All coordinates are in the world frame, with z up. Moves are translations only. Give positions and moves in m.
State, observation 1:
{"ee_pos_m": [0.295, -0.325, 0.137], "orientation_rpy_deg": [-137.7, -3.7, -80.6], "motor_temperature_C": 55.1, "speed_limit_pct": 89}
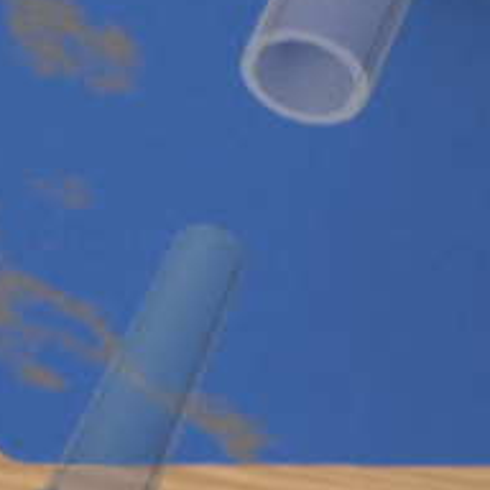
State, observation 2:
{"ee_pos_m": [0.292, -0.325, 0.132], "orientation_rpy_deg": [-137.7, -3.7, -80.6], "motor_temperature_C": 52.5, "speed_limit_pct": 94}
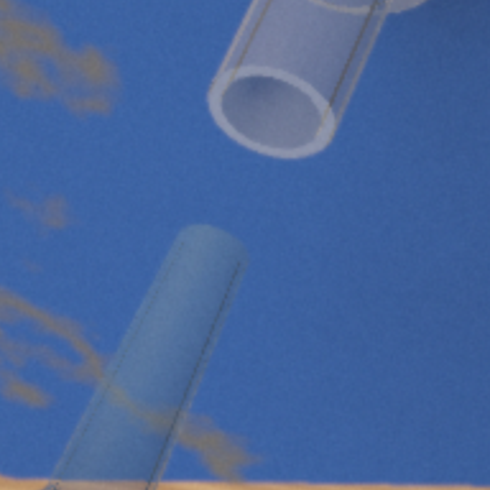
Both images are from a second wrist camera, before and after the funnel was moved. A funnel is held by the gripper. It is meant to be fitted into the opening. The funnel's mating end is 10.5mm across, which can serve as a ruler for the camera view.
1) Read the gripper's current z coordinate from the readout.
0.132

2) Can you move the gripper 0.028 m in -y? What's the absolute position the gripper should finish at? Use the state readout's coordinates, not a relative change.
[0.292, -0.353, 0.132]

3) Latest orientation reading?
[-137.7, -3.7, -80.6]
